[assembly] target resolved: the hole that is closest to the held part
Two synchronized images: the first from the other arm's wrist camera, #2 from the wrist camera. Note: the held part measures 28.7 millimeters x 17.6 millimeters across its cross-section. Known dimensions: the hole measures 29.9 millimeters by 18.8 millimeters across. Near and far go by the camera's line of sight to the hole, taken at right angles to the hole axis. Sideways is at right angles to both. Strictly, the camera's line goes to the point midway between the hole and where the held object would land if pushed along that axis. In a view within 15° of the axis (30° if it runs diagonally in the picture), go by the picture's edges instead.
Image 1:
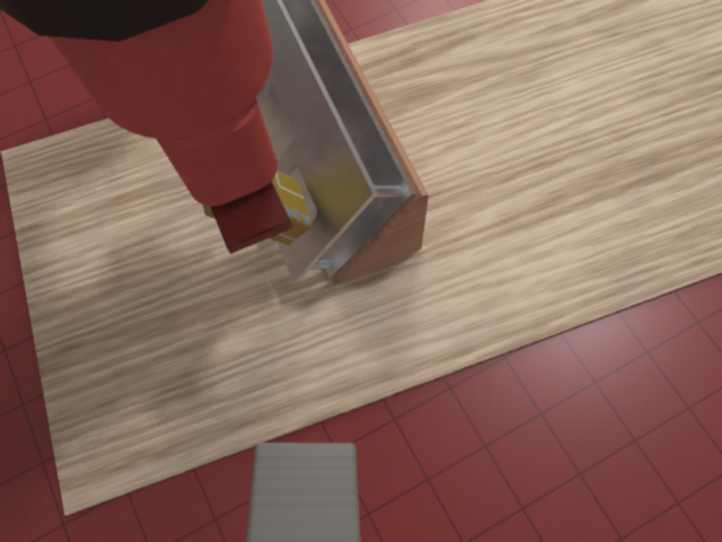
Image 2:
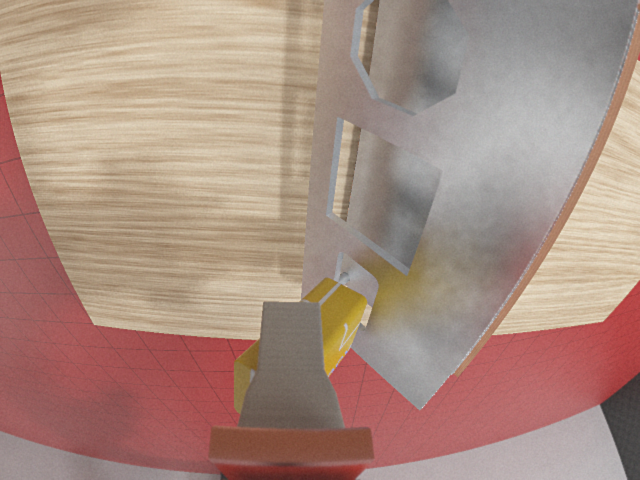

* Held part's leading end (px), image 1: [292, 212]
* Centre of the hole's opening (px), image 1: [297, 199]
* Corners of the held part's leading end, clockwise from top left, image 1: [273, 199], [298, 178], [313, 226], [286, 247]
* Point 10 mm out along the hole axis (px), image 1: [279, 199]
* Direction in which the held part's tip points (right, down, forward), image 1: [0.63, 0.23, 0.74]
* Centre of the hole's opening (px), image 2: [352, 293]
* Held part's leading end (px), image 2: [337, 315]
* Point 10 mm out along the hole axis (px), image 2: [331, 307]
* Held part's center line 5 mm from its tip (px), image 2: [330, 323]
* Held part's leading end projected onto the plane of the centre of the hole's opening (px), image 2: [349, 307]
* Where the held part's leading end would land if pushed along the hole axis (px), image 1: [303, 212]
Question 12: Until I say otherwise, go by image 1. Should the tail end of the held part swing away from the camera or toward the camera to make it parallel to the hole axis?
Away
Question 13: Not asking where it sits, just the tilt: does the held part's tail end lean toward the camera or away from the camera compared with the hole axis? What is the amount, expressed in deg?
7° toward
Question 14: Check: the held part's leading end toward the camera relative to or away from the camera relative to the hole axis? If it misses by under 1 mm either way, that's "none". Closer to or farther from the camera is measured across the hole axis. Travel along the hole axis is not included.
Toward
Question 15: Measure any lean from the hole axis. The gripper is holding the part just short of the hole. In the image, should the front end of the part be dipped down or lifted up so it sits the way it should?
up
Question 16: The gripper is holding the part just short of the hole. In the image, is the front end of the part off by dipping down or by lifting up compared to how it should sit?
down
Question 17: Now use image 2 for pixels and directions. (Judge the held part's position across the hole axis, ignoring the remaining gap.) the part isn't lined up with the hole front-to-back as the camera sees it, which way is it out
back, away from the camera
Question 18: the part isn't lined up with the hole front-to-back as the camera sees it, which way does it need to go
forward, toward the camera
